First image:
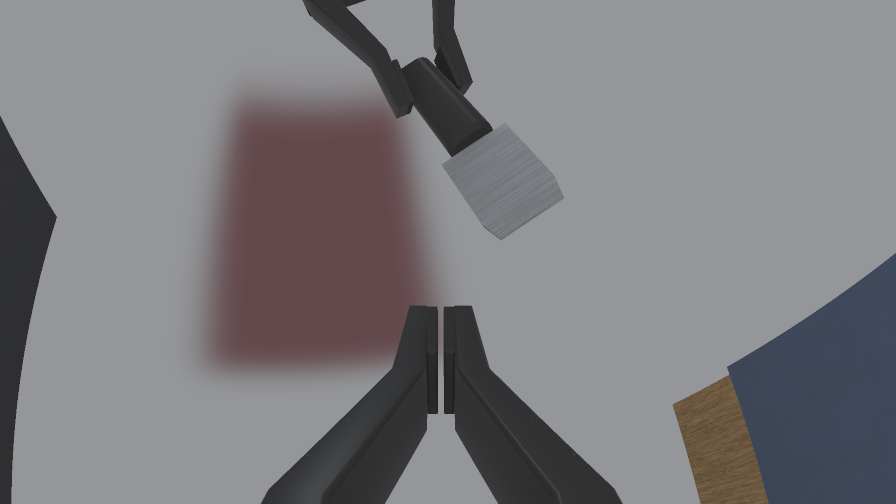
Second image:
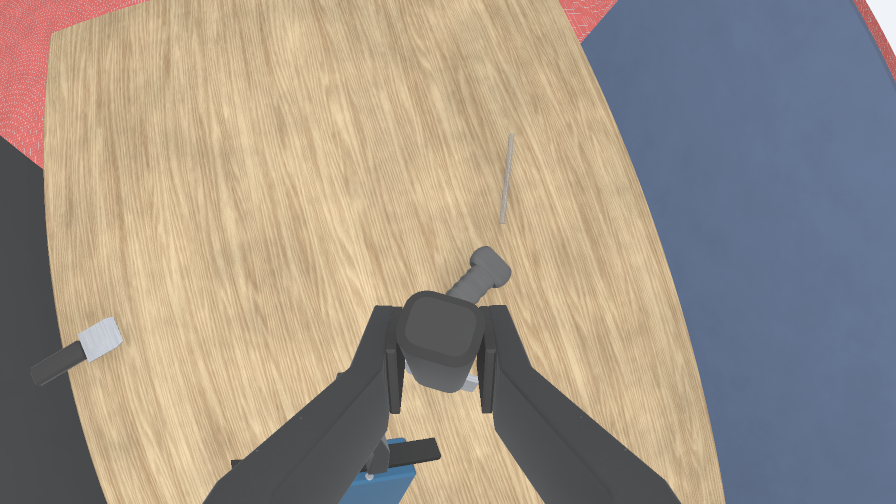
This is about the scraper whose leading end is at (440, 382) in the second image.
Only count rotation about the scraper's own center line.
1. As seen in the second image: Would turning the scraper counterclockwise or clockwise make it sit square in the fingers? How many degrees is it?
17 degrees counterclockwise
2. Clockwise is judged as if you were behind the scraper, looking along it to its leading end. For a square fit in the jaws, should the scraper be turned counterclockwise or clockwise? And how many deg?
17 degrees counterclockwise
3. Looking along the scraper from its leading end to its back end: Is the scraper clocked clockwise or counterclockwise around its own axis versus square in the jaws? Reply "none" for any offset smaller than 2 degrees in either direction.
counterclockwise
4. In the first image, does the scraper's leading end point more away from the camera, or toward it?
toward
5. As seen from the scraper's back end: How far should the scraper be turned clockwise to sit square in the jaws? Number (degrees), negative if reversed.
-17
